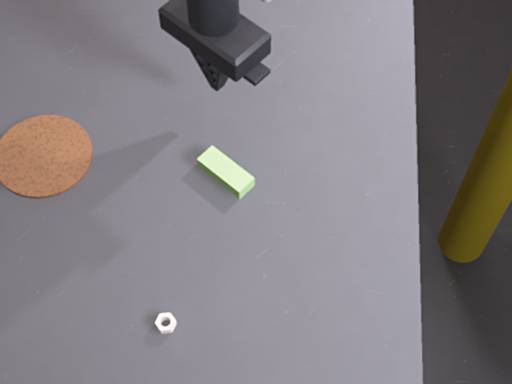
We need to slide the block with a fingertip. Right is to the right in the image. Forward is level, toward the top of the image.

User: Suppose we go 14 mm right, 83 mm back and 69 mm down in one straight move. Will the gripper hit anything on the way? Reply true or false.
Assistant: true
